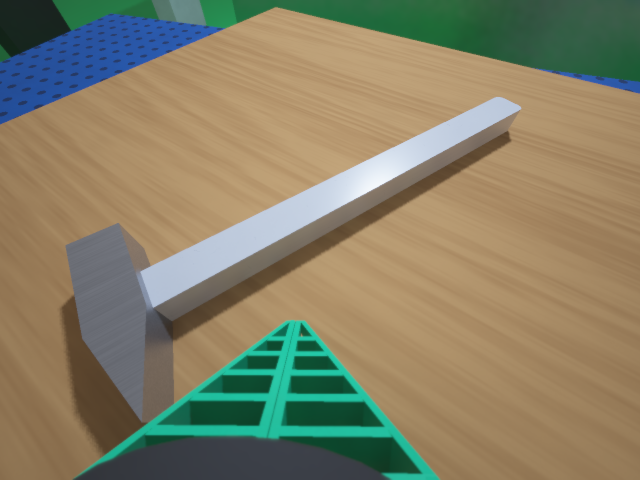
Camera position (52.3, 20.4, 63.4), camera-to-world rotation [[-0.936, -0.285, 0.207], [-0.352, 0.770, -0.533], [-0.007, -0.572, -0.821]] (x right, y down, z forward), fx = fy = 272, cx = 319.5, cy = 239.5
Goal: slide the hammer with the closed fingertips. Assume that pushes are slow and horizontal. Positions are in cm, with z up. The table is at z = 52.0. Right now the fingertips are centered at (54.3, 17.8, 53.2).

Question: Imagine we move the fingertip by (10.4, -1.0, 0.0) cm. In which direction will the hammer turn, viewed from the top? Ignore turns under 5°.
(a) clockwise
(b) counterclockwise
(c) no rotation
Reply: b

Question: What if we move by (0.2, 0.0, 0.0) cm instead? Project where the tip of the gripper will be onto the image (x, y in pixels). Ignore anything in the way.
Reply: (290, 323)

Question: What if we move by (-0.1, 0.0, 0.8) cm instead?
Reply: (297, 319)

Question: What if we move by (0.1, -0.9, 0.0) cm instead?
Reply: (302, 302)

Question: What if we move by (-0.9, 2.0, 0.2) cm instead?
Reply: (296, 389)
